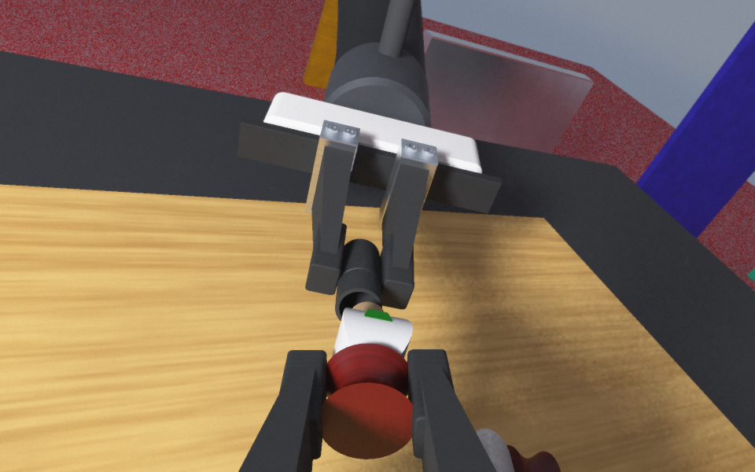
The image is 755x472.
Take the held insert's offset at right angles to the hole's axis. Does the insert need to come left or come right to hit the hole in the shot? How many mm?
Left, 2.9 mm

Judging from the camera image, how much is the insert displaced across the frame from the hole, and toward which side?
2.9 mm toward the right

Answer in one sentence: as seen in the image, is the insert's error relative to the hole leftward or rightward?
Its error is rightward.

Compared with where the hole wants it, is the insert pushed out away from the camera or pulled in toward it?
Pushed out
